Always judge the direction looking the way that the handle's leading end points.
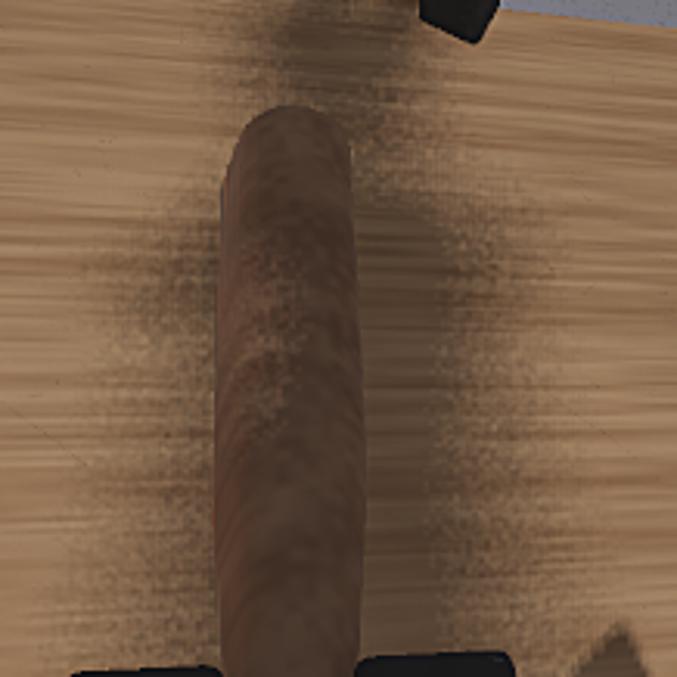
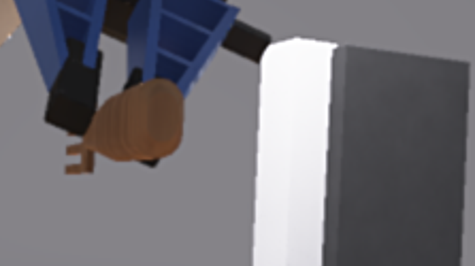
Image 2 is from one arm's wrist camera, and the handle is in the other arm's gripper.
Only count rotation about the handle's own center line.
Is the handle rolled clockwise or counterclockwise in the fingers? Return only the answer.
Clockwise
